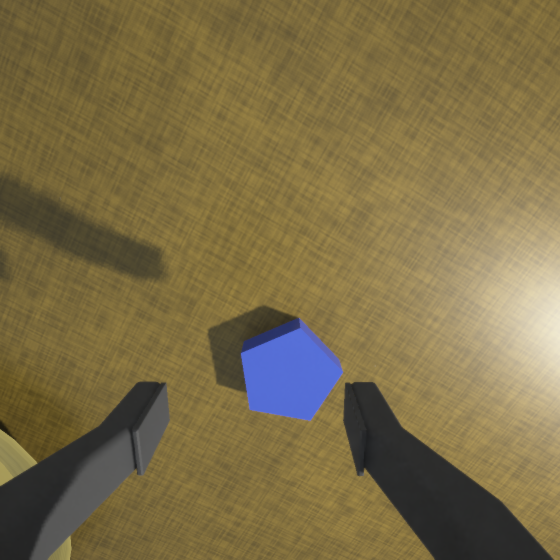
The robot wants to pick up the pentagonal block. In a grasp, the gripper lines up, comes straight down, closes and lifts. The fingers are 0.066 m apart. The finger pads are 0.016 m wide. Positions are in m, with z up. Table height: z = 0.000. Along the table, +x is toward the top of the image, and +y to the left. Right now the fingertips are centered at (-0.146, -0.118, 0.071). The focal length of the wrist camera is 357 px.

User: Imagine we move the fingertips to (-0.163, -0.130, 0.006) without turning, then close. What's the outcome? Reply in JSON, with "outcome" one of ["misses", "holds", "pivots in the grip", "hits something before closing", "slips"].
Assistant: {"outcome": "holds"}

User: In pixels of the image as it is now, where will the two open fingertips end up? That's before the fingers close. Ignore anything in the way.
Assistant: (228, 359) and (345, 359)

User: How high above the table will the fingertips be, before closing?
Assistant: 0.006 m
